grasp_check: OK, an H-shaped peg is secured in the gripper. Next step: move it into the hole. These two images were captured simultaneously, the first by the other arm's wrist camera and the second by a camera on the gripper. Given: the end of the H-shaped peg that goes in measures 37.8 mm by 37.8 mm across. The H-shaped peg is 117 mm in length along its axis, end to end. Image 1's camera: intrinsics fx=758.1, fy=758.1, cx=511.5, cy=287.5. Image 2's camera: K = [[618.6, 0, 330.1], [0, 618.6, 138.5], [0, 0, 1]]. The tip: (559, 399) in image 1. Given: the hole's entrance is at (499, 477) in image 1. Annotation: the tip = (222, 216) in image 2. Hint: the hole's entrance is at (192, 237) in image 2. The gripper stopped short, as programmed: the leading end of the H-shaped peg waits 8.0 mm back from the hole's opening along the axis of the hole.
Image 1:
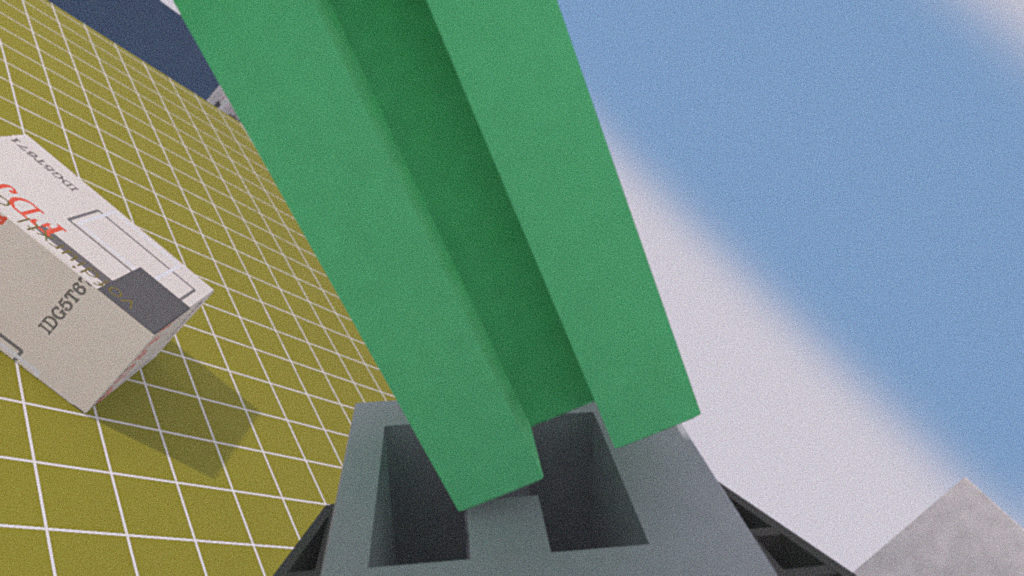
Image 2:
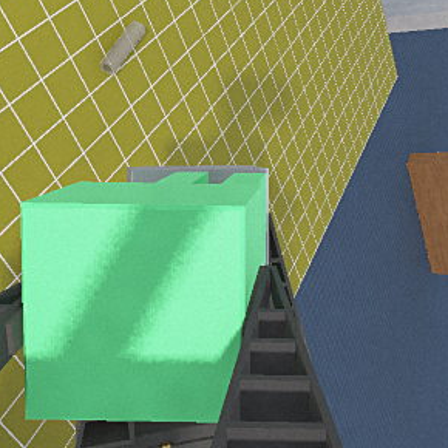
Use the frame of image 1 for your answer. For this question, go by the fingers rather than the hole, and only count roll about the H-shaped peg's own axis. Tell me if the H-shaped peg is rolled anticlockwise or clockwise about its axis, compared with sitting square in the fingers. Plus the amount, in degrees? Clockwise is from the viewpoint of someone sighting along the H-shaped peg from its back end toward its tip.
0.0°
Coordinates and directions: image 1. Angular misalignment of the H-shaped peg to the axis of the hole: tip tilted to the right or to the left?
Right
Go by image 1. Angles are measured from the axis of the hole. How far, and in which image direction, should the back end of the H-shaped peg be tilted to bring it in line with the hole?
20.4° to the right
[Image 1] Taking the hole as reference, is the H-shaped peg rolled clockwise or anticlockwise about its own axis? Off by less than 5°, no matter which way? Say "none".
none
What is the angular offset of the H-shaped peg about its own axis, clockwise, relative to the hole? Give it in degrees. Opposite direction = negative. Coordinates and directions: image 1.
0.0
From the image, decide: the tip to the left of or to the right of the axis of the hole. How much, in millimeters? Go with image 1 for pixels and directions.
Right, 10.0 mm
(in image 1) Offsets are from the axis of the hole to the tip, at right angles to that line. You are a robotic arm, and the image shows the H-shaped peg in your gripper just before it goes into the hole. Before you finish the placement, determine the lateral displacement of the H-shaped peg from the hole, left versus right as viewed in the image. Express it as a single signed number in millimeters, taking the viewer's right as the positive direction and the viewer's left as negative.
+10.0 mm
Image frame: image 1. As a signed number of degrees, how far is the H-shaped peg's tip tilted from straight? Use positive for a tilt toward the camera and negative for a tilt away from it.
-7.6°
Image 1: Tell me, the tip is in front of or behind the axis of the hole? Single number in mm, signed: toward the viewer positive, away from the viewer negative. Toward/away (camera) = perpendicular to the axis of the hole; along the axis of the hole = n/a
-10.6
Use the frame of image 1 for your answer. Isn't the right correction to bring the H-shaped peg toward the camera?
Yes
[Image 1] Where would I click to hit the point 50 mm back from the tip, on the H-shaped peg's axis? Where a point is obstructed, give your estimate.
(436, 125)
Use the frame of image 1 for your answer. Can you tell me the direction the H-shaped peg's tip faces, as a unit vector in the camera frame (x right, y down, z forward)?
[0.37, 0.83, 0.41]
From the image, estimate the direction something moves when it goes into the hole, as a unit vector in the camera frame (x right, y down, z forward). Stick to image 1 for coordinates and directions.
[0.02, 0.95, 0.33]
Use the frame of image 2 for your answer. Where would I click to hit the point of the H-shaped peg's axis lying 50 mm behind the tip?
(195, 245)
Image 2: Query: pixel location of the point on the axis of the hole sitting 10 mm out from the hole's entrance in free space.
(196, 240)
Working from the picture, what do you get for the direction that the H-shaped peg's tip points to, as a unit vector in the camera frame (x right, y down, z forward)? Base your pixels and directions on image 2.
[0.01, -0.08, 1.00]
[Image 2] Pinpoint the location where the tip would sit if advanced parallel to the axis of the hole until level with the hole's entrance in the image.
(218, 214)
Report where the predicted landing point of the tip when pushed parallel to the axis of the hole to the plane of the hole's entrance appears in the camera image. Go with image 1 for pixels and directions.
(559, 441)
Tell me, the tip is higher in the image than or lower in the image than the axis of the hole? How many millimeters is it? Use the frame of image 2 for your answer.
Higher, 9.4 mm
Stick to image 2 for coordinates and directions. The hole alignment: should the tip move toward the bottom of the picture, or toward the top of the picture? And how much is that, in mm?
Down, 9.4 mm
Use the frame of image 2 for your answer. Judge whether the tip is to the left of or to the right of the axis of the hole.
Right
